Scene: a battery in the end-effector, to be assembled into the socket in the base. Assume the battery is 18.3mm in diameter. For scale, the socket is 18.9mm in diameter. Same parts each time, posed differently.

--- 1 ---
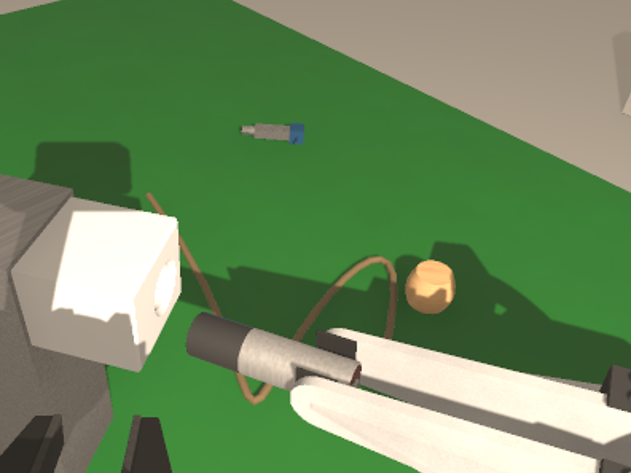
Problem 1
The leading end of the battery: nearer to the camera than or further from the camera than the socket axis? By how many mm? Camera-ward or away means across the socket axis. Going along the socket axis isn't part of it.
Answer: 11.6 mm further

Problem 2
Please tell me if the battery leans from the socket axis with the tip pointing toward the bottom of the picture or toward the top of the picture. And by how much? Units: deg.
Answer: 5° up
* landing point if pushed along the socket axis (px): (164, 325)

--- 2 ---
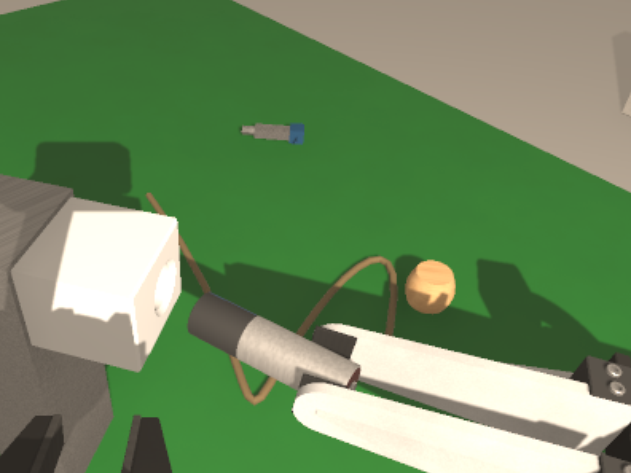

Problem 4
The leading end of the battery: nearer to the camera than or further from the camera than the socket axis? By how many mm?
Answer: 8.1 mm further

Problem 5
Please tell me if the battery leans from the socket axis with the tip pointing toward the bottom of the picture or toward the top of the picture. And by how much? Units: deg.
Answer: 13° up
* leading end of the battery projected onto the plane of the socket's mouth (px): (167, 305)

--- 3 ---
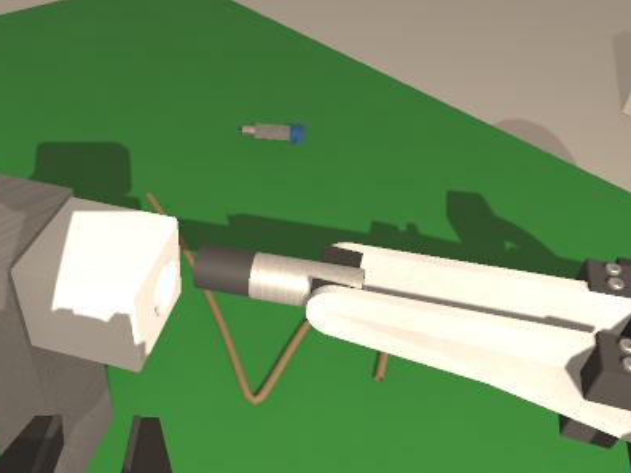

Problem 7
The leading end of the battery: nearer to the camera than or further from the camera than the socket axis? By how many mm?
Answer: 11.0 mm further

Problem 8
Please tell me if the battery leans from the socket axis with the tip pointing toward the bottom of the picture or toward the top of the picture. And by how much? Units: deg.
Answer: 3° down
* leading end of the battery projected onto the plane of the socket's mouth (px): (179, 261)

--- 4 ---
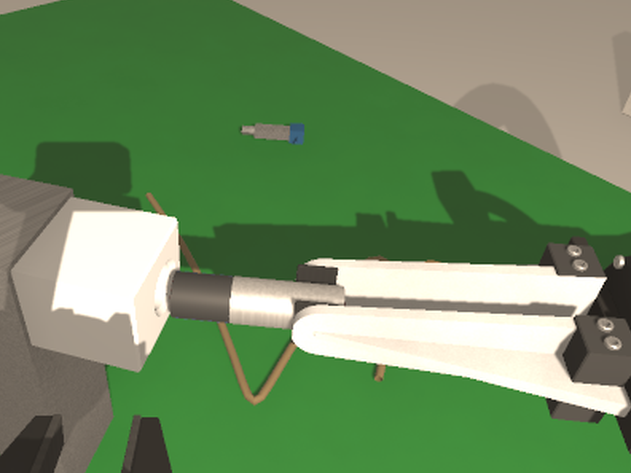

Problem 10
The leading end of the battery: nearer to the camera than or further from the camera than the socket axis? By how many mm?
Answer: 1.8 mm further

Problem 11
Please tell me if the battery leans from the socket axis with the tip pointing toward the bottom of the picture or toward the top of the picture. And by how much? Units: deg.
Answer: 7° down
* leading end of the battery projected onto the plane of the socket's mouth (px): (165, 292)

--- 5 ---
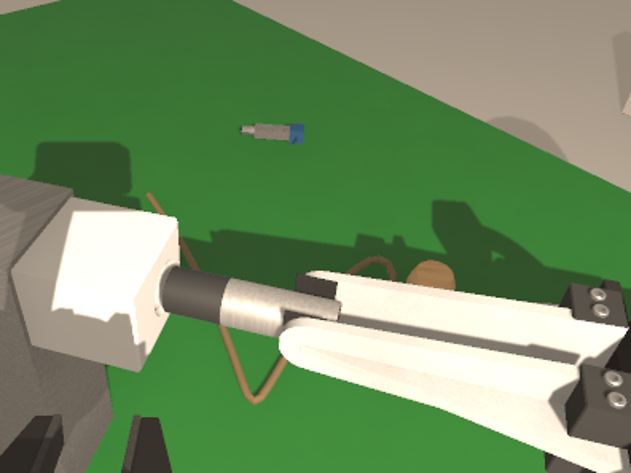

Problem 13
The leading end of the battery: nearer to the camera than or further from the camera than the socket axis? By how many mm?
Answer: 0.0 mm

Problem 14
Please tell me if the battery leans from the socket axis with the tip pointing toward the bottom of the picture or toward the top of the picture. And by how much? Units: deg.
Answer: 0°
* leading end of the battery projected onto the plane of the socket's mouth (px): (165, 287)

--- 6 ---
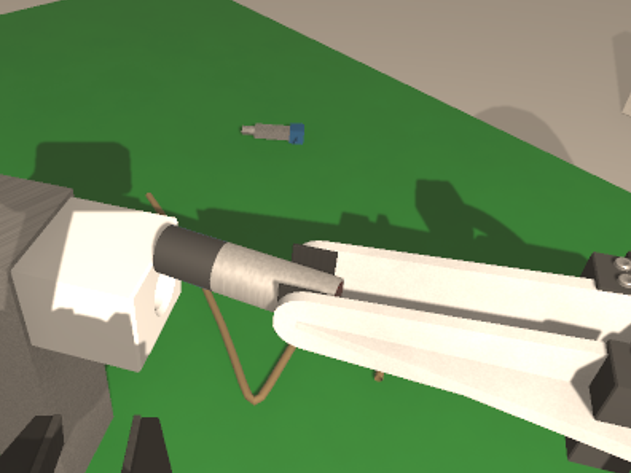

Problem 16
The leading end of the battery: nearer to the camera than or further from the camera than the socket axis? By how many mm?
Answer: 15.9 mm nearer

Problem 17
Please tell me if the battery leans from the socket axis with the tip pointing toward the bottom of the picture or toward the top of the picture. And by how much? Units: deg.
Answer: 6° up
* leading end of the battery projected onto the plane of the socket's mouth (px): (161, 247)
